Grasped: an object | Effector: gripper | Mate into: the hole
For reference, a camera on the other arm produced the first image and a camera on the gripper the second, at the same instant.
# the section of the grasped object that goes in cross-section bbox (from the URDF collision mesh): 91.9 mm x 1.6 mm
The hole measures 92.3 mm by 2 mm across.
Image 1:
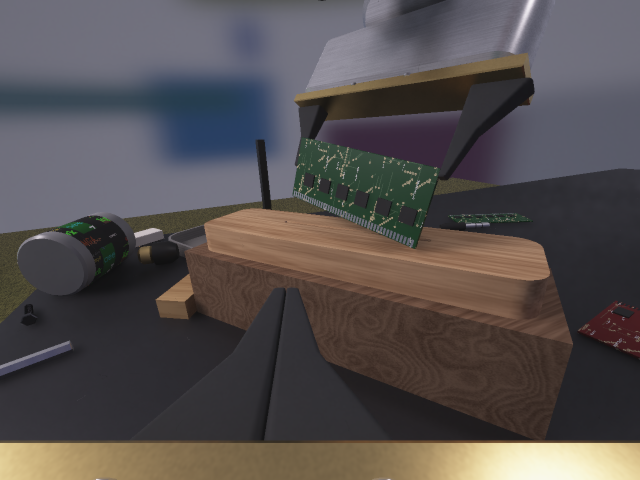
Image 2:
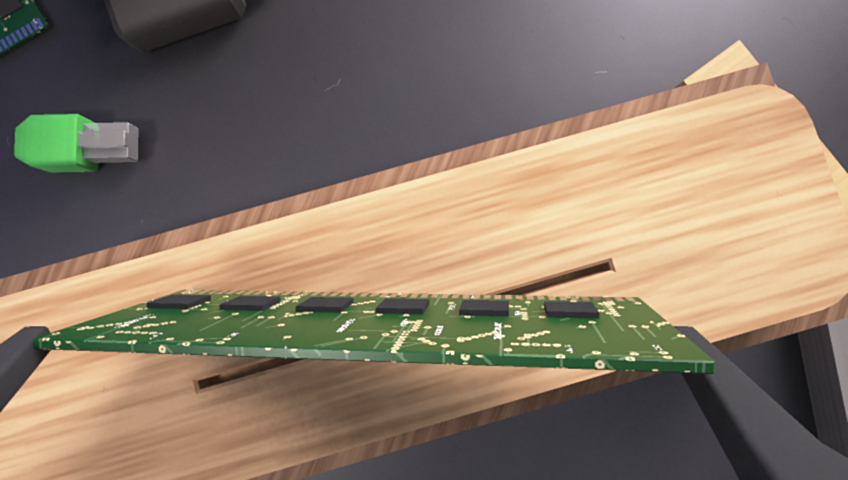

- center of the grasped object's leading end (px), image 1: (343, 217)
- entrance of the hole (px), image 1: (348, 229)
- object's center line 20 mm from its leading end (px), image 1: (351, 183)
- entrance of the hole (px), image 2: (406, 325)
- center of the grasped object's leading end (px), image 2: (396, 296)
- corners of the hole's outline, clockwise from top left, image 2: (205, 378), (600, 263), (603, 272), (207, 387)
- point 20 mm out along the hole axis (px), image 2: (403, 333)
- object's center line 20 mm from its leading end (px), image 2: (372, 321)
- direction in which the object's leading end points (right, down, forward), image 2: [0.15, -0.10, 0.98]
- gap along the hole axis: 9.0 mm
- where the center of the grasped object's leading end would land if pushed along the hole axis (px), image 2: (398, 296)
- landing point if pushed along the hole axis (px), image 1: (343, 232)
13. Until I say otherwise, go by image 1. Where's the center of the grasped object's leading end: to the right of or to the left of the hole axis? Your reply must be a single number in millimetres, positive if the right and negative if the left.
-2.9
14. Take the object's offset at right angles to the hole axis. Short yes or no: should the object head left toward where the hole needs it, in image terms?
No
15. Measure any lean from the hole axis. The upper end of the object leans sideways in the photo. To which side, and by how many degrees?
Right, 14°
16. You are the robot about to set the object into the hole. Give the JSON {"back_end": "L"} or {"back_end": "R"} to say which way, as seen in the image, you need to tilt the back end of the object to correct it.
{"back_end": "L"}
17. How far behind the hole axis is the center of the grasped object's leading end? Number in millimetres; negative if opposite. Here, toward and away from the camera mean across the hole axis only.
-5.8
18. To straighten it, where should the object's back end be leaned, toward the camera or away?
It should be leaned toward the camera.
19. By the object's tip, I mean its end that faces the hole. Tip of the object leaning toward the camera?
Yes
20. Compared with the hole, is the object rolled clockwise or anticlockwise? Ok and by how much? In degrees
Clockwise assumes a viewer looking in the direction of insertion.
16° clockwise
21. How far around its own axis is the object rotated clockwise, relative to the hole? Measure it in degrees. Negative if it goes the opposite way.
16
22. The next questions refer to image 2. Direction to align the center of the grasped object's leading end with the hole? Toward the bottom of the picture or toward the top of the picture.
down
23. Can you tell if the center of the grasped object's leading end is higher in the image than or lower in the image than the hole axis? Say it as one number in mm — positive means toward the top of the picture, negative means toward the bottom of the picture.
6.2
